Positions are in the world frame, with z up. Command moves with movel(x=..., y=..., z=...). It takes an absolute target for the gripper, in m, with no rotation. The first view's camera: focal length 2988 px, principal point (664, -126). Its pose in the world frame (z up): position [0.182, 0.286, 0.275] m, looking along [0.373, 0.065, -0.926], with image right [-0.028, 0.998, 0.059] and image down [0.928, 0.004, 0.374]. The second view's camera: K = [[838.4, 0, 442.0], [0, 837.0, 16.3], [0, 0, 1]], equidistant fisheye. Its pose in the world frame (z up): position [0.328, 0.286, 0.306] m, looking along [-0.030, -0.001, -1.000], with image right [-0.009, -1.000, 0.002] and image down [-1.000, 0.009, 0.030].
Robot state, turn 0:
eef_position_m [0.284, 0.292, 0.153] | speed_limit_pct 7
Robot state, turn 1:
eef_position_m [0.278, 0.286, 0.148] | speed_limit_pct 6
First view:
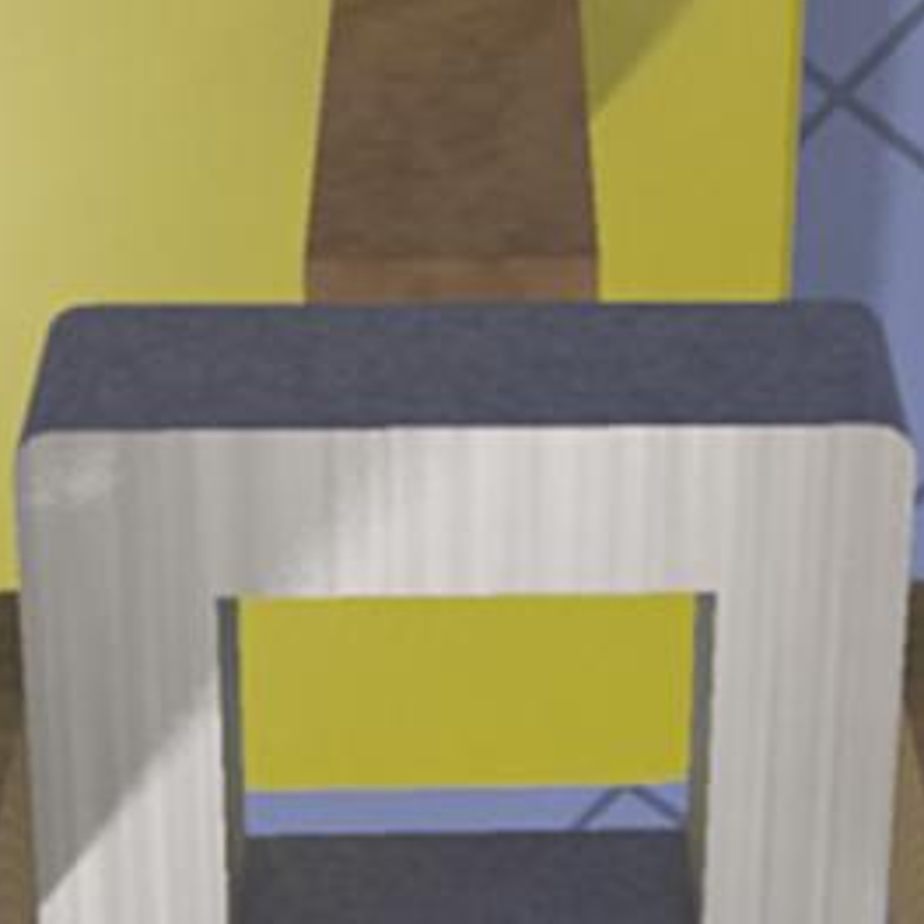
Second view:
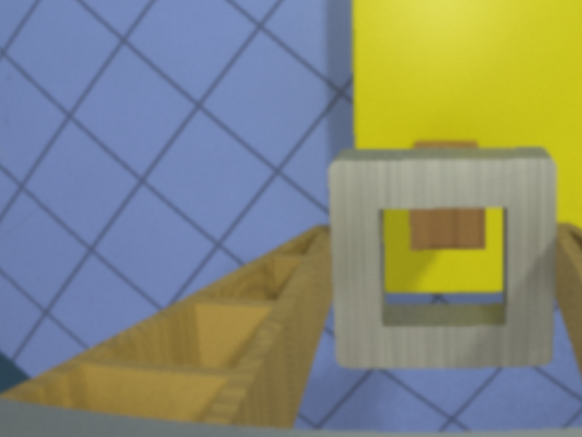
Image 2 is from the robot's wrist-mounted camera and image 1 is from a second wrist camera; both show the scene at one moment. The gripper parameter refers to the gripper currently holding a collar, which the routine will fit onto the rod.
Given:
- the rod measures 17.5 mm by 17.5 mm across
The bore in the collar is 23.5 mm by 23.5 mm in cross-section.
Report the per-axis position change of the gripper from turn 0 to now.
[-0.006, -0.006, -0.005]
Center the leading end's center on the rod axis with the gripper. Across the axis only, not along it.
movel(x=0.278, y=0.285, z=0.148)
